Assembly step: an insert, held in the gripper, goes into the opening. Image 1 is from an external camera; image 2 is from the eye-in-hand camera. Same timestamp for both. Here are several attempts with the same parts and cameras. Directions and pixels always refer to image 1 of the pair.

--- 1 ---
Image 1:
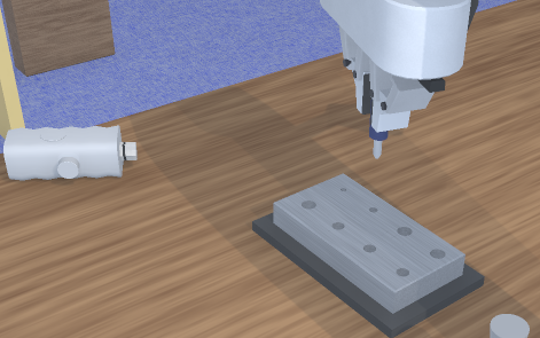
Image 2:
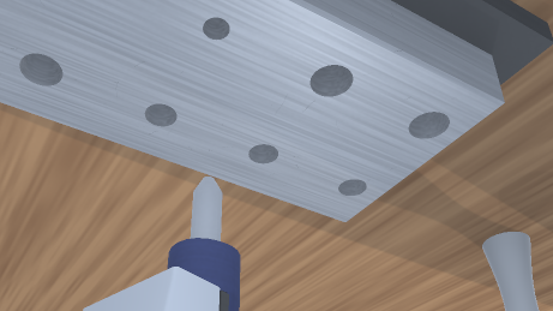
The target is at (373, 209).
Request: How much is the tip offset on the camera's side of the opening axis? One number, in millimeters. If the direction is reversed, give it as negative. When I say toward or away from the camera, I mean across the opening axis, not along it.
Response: 0
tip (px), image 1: (376, 157)
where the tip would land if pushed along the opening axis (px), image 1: (373, 209)
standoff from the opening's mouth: 38 mm

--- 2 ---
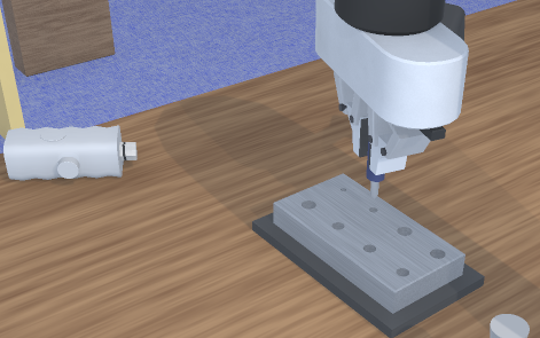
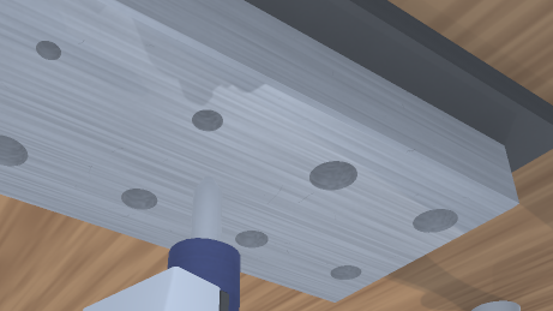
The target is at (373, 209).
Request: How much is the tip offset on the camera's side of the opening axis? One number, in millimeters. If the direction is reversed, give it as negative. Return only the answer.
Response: 3
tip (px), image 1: (373, 197)
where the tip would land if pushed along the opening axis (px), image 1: (372, 212)
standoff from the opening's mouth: 11 mm

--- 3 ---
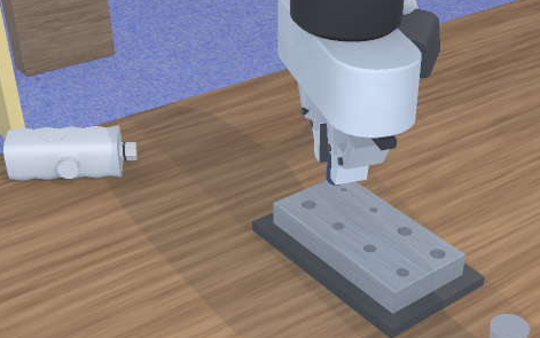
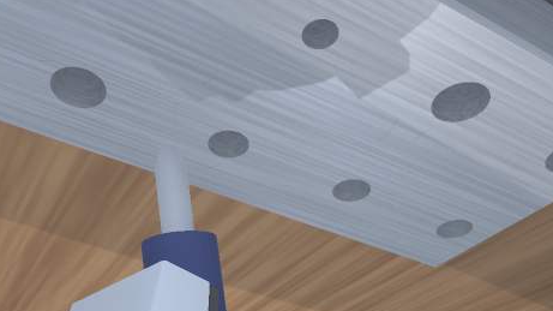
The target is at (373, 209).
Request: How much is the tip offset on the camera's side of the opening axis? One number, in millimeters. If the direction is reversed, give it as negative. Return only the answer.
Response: 3
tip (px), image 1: (333, 193)
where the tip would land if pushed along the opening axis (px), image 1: (332, 210)
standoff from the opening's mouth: 13 mm

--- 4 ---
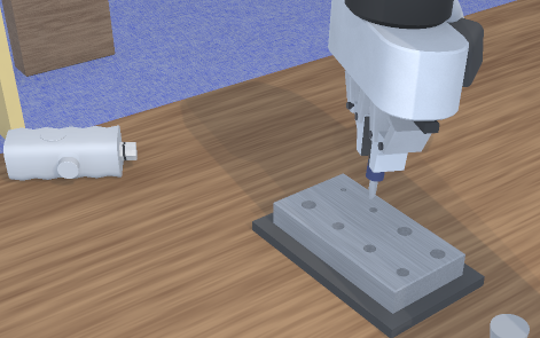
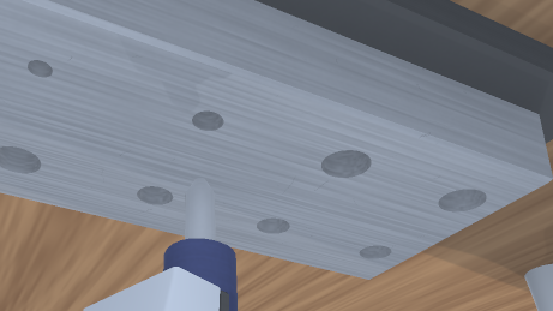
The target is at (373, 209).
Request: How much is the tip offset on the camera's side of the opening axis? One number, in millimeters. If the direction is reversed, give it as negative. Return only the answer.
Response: 3
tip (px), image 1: (370, 198)
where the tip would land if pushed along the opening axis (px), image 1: (369, 212)
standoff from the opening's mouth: 10 mm

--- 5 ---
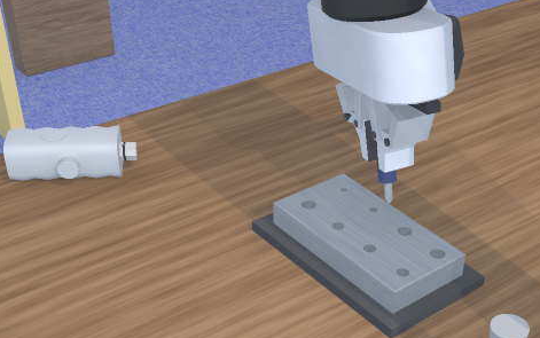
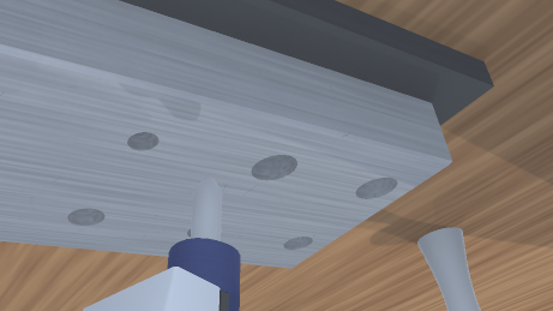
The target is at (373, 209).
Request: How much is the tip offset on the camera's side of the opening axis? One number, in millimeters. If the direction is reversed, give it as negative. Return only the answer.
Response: 3
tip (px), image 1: (389, 202)
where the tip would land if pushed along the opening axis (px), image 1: (388, 214)
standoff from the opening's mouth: 9 mm

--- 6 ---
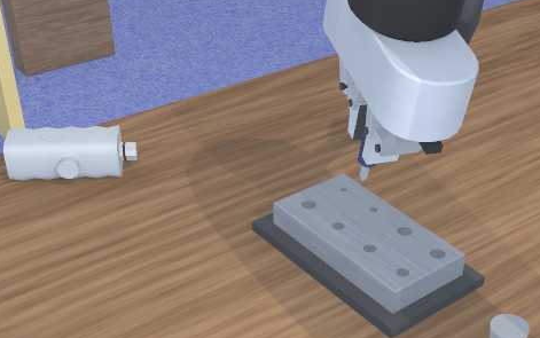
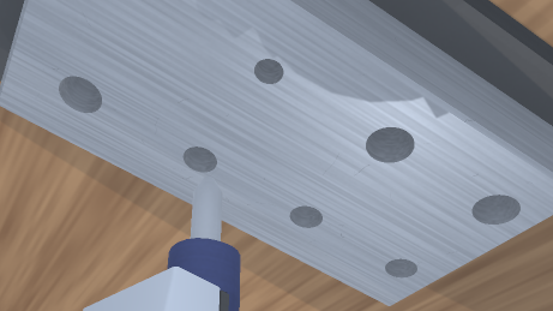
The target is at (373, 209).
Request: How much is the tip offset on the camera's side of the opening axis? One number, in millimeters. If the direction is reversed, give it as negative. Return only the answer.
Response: 3
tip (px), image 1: (362, 179)
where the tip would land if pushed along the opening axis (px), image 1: (360, 212)
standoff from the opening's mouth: 24 mm
